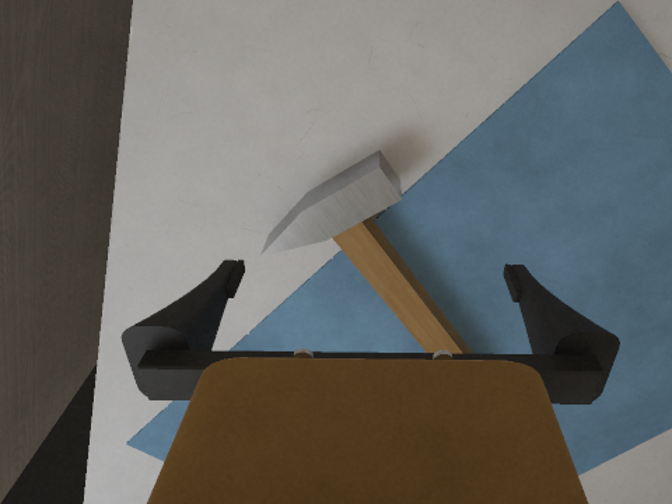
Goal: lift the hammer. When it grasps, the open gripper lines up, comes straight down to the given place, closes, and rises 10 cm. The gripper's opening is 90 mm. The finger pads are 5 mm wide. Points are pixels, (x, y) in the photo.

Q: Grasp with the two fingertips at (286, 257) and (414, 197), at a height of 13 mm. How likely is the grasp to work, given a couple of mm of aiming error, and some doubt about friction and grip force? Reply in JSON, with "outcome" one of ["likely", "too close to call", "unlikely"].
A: {"outcome": "likely"}
